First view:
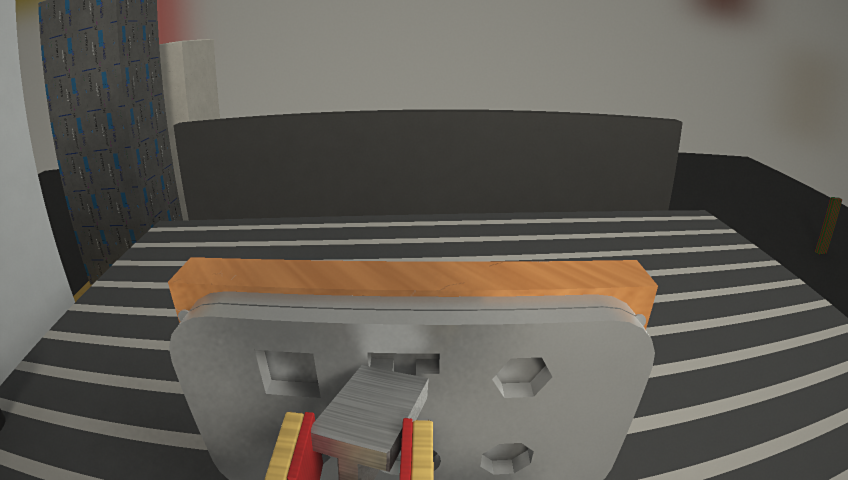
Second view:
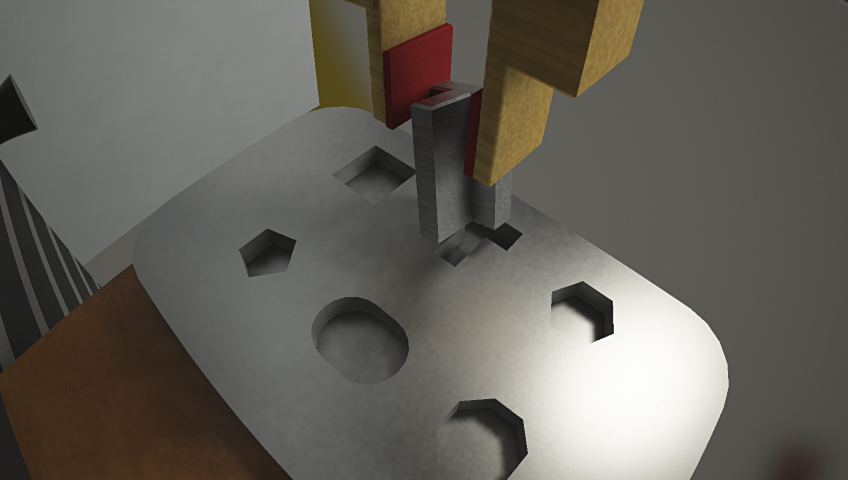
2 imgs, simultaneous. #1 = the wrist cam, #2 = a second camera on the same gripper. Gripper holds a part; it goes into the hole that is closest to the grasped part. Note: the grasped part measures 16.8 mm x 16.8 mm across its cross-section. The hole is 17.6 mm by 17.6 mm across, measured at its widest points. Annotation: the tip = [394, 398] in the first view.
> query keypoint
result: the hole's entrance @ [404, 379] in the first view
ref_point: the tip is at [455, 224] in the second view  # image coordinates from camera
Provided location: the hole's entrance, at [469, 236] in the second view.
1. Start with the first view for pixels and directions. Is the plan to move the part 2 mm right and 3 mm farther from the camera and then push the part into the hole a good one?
Not yet. That move goes the wrong way. Tilt the part's rear end 16° right and 10° farther from the camera, pivoting on its tip. Move the part 2 mm right and 3 mm closer to the camera. Then push it straight in.
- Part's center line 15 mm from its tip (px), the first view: [372, 433]
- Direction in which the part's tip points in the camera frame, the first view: [0.28, -0.21, 0.94]
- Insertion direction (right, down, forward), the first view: [0.02, -0.40, 0.92]
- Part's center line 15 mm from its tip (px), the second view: [453, 160]
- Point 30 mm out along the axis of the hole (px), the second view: [483, 129]
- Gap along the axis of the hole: 4 mm
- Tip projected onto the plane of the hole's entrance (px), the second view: [454, 237]
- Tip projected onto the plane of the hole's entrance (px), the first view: [395, 386]

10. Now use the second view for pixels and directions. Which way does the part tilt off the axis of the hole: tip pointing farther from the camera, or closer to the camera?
Closer

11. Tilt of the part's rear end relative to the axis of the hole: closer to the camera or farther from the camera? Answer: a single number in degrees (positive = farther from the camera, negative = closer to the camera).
17
